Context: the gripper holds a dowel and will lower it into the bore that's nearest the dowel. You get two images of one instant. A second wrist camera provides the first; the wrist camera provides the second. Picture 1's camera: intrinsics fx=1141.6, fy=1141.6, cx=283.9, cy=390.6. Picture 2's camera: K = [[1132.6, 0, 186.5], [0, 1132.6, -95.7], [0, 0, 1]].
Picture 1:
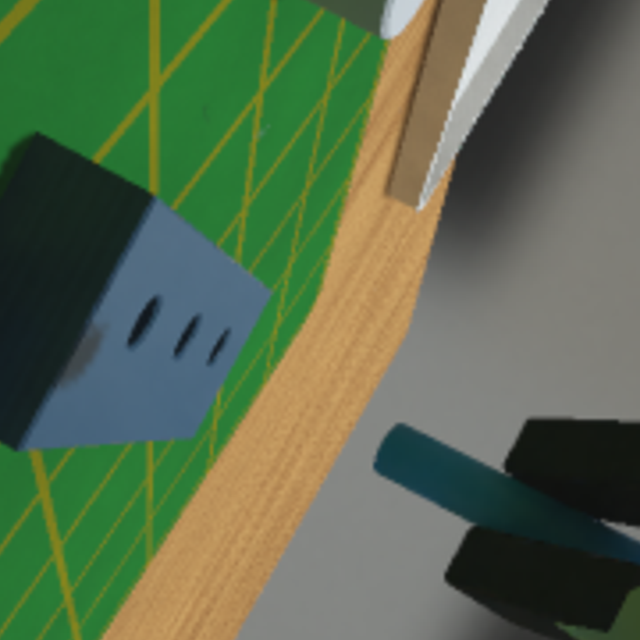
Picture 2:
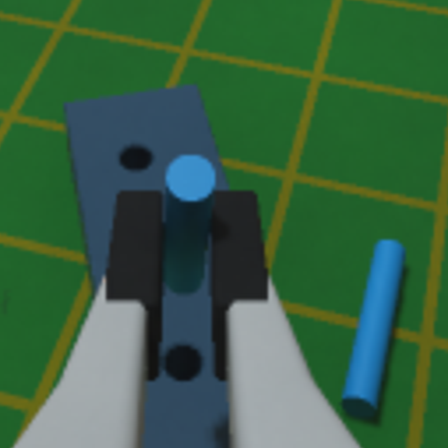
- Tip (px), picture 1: (389, 448)
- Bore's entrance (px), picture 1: (144, 323)
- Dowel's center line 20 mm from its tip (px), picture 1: (557, 534)
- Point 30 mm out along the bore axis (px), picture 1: (368, 447)
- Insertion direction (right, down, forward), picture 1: [-0.87, -0.48, 0.12]
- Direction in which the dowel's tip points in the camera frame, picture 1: [-0.80, -0.41, 0.43]
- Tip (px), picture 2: (183, 274)
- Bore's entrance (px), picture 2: (183, 361)
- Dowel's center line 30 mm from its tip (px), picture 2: (189, 195)
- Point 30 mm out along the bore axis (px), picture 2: (183, 246)
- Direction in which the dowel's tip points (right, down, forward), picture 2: [-0.03, 0.60, 0.80]
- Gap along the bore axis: 32.2 mm
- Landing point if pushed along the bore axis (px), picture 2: (183, 398)
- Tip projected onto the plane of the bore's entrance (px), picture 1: (135, 307)
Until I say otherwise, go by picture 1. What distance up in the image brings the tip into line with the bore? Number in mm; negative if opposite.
-1.1
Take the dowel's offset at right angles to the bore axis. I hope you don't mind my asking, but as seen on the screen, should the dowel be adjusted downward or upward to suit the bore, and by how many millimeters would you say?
Downward, 1.1 mm
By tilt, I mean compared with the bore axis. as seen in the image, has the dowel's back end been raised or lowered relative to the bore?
it's been raised.
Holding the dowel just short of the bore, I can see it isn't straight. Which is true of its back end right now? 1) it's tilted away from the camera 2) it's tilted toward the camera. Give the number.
2
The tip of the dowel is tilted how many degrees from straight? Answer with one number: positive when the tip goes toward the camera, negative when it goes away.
-19°
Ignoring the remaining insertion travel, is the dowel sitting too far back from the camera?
No.
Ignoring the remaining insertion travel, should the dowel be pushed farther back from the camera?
Yes.
